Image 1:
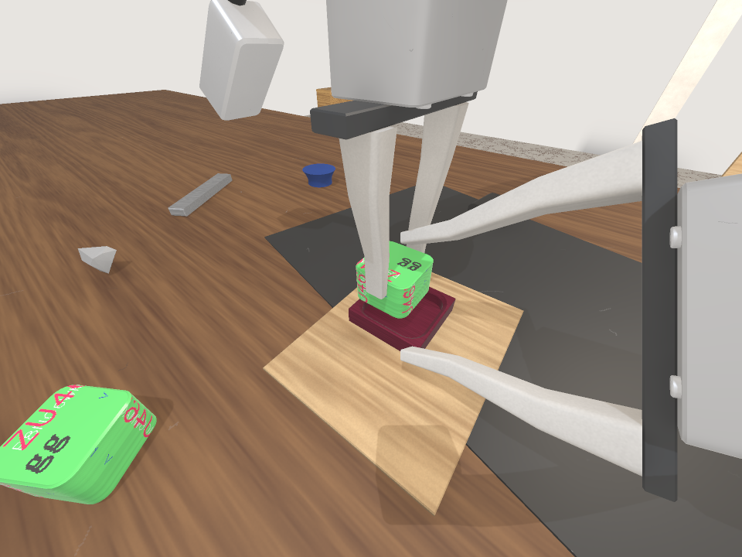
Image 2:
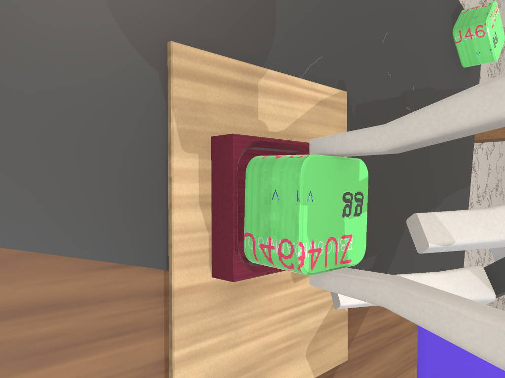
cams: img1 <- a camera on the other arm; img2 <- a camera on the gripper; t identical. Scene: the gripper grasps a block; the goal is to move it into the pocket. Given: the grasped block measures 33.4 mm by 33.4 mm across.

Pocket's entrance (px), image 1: (403, 303)
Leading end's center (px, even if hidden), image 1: (393, 292)
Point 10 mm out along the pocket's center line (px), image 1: (405, 290)
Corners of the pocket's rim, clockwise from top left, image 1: (356, 307), (393, 273), (448, 298), (416, 341)
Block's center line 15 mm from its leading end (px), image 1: (394, 272)
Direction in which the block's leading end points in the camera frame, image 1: [0.04, 0.75, 0.66]
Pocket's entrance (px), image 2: (282, 205)
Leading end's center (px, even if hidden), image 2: (280, 208)
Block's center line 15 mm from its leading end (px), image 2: (316, 211)
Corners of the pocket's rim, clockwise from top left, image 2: (241, 145), (316, 152), (316, 255), (242, 270)
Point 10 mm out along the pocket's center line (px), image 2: (305, 206)
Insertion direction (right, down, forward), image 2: [-0.71, 0.00, 0.70]
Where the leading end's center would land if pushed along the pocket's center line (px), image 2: (268, 207)
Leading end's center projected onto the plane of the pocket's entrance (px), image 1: (392, 298)
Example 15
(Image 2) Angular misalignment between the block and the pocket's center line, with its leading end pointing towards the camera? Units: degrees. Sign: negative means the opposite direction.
-1
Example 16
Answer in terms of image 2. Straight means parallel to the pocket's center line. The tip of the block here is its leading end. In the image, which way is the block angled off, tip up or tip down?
Tip up
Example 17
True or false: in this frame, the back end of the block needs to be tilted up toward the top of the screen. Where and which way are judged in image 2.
True
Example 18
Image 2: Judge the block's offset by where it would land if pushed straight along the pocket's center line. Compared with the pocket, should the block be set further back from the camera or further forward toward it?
Further back
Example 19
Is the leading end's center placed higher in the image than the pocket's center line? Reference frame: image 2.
No
